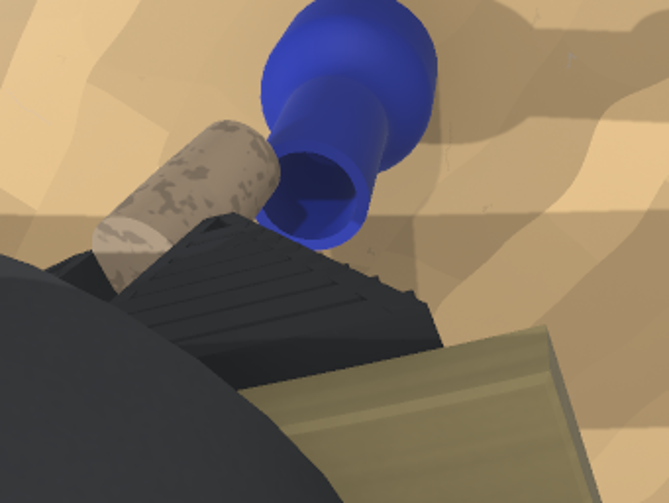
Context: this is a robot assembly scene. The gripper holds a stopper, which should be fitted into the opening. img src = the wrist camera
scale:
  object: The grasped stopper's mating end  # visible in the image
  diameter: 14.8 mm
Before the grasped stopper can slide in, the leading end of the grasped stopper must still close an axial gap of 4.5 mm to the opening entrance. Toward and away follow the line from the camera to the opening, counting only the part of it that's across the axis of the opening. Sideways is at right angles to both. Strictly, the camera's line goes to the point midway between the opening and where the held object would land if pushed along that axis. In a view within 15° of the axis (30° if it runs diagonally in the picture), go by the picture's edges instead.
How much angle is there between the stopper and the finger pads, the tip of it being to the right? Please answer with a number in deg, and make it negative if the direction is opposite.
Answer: +17
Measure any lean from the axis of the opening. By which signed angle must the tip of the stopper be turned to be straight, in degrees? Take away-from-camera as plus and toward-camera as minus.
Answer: +13°
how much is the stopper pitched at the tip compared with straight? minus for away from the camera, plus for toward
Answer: +13°
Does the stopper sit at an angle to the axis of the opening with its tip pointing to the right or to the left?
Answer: Right
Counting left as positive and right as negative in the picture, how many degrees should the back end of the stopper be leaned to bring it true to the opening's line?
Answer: -11°
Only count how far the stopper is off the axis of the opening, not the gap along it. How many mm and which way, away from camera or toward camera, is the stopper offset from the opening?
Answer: 3 mm toward the camera.
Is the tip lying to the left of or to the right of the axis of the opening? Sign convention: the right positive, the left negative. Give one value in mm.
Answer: -12
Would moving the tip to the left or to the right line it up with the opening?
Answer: Right
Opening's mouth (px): [307, 196]
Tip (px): [239, 160]
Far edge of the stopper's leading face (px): [228, 192]
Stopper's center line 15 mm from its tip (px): [186, 218]
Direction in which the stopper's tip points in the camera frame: [0.27, -0.53, 0.81]
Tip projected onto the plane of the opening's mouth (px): [246, 147]
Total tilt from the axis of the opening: 17 degrees
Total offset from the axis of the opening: 12 mm
